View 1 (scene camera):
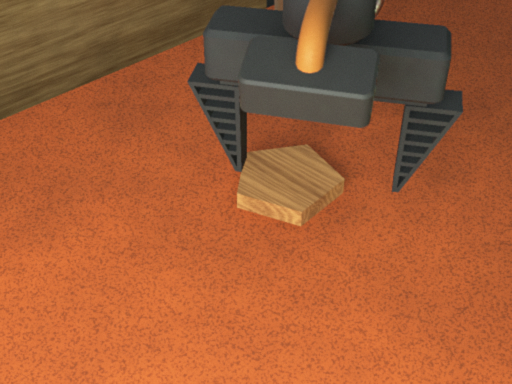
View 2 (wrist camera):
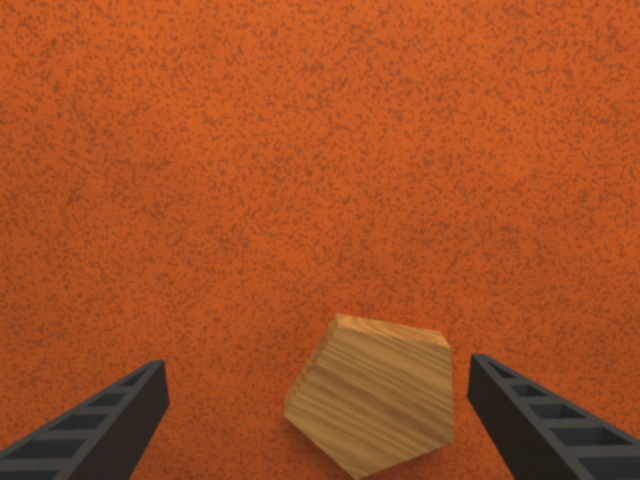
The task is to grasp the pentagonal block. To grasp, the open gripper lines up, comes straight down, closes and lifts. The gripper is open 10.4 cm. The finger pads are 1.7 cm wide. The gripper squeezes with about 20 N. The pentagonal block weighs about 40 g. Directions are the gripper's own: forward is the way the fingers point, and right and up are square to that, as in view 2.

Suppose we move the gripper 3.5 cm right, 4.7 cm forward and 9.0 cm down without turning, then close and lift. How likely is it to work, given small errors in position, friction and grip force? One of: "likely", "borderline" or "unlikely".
unlikely

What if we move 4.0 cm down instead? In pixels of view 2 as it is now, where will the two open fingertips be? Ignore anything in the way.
(179, 477) and (459, 470)
